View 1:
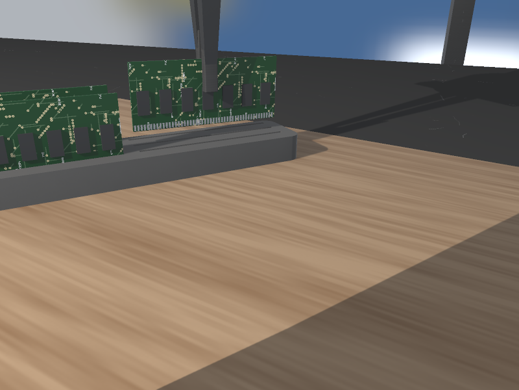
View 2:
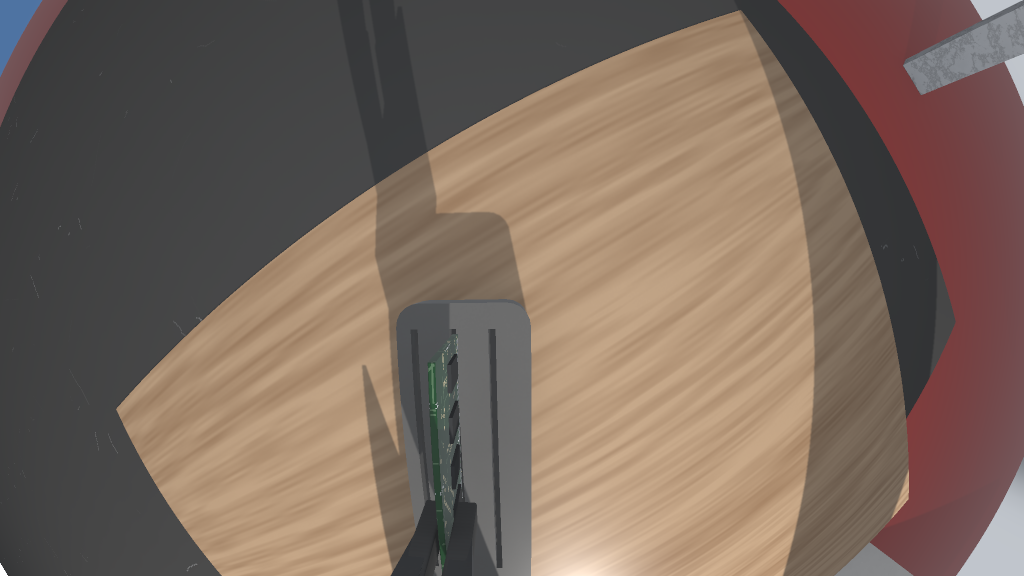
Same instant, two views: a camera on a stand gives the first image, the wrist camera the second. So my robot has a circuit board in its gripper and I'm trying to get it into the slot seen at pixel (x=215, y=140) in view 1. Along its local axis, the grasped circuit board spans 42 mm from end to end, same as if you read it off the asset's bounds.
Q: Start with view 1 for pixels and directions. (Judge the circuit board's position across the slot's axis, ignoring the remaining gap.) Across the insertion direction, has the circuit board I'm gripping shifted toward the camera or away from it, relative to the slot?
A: It has shifted away from the camera.
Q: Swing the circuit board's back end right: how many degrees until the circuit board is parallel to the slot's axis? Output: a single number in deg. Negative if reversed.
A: -1
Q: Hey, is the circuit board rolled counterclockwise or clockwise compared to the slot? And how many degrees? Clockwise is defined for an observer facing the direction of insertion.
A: 1° clockwise
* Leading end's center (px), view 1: (208, 123)
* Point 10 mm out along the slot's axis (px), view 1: (215, 125)
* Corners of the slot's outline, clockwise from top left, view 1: (141, 150), (278, 131), (280, 132), (143, 151)
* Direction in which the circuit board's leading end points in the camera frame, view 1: [-0.03, 0.91, 0.41]
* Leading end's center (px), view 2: (459, 477)
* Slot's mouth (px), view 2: (495, 466)
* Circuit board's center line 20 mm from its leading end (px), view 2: (452, 509)
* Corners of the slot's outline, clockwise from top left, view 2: (488, 334), (495, 334), (502, 564), (496, 564)
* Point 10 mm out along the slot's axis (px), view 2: (494, 480)
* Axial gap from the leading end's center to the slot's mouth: 8.3 mm
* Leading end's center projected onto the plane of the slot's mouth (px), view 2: (461, 466)
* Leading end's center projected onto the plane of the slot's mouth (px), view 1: (208, 136)
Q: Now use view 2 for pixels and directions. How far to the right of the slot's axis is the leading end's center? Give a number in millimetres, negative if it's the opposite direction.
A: -11.9
